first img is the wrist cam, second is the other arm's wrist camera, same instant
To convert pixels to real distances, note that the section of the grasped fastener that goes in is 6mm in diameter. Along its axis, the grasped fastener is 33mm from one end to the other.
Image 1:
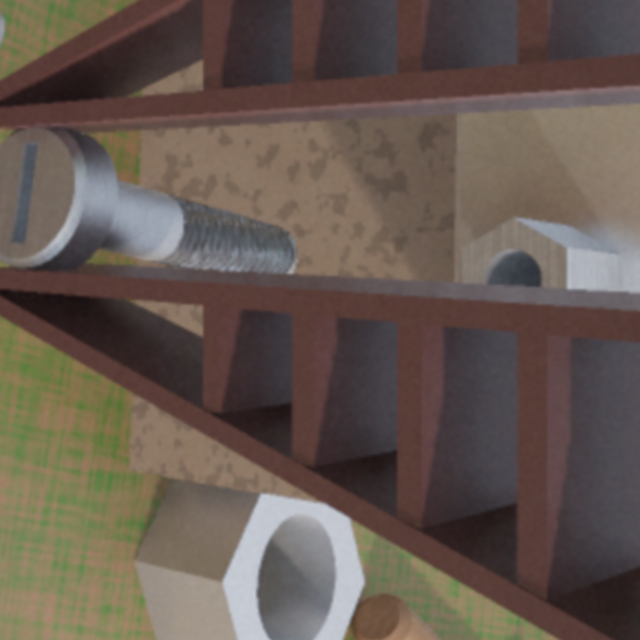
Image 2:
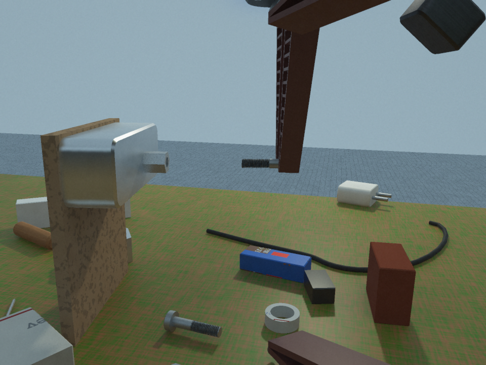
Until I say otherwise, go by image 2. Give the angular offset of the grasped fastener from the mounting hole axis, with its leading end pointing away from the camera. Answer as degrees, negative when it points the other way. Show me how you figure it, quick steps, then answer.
If it were straight, the grasped fastener would be seen about 87° from end-on
It's seen about 82° from end-on
Its back end leans 87 - 82 = 5° toward the camera, so its leading end points away from the camera
Final answer: 5

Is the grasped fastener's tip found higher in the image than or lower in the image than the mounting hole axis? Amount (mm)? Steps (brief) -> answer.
Leading end at (242, 163), mounting hole at (167, 162)
Gap along the axis ≈ 46.4 mm
Pushed straight in, it lands at (167, 161)
Its miss has a component of 0.5 px up in the image
Scale that way ≈ 1.62 px/mm
Offset = 0.5 / 1.62 = 0.3 mm
Final answer: Higher, 0.3 mm

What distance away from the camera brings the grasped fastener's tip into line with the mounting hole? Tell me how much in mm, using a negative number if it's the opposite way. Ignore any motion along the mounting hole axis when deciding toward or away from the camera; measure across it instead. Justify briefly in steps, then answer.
Image 2: leading end at (242, 163), mounting hole at (167, 162)
Image 1: leading end at (270, 256), mounting hole at (513, 278)
Let g be the gap along the axis, d the offset away from image 2's camera, and s the offset downward in image 2
s ≈ -0.3 mm
In image 2 it looks 45.3 mm out along the axis: 0.97 g + 0.22 d = 45.3
In image 1 it looks 0.1 mm across the axis (down is positive): 0.99 d - 0.12 s = 0.1
Solving: g = 46.7 mm, d = 0.1 mm
Final answer: -0.1

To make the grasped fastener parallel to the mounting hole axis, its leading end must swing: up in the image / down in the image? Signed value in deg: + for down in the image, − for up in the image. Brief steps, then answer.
Leading end at (242, 163)
20 mm back along its center line: (274, 163)
If it were straight, that would be at (274, 164)
The difference has a component of 0.4 px up in the image
At about 1.64 px/mm, that's 0.4 / 1.64 = 0.2 mm
Its back end leans asin(0.2 / 20) = 1° that way, so its leading end points down in the image
Final answer: -1
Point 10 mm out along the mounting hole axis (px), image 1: (468, 274)
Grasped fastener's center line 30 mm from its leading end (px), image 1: (50, 199)
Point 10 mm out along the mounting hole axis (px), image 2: (183, 162)
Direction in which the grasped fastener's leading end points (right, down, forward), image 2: [-0.99, -0.01, 0.14]
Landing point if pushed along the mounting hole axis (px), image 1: (515, 279)

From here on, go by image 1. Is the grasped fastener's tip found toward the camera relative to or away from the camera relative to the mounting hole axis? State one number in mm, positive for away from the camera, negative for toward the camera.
-0.3
